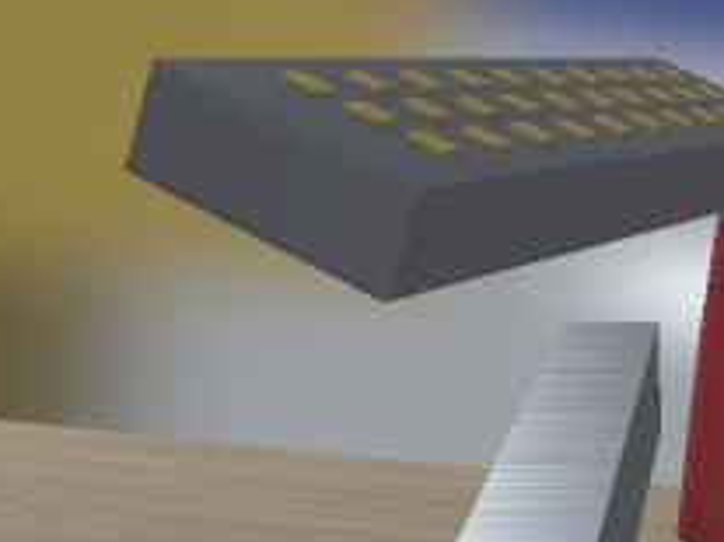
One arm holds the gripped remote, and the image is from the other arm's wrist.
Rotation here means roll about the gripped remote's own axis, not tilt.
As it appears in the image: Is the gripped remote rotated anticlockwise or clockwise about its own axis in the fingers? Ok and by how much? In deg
clockwise, 18°

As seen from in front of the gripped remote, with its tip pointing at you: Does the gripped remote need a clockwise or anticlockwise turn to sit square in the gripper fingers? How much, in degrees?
anticlockwise, 18°

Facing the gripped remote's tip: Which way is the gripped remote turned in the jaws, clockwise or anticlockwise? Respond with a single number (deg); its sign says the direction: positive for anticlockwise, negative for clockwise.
-18
